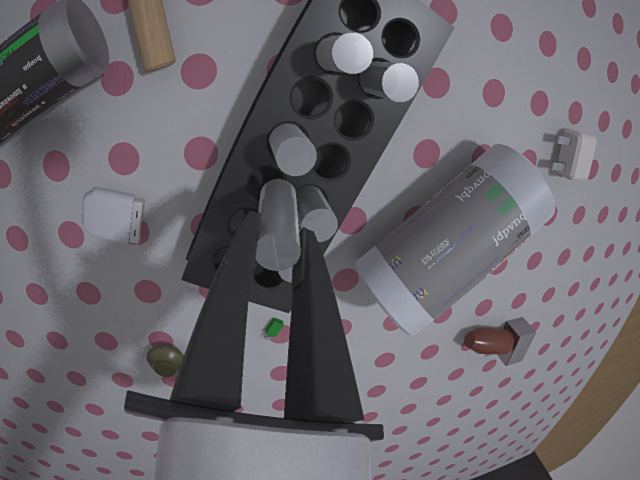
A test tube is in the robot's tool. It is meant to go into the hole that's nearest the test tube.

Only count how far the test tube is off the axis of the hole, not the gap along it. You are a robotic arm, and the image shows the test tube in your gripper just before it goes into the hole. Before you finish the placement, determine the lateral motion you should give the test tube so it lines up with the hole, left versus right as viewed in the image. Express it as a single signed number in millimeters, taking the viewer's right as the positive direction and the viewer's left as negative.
-5 mm

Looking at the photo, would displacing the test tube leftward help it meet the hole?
Yes

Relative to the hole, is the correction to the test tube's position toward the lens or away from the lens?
Toward the lens

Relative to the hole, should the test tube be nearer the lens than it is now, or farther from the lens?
Nearer

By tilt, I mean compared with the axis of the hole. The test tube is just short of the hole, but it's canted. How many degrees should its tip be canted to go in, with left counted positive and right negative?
+7°

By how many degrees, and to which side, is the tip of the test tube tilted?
7° to the right

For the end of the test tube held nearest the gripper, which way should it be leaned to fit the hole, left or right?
right

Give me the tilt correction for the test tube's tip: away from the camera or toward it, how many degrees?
Away from the camera, 3°
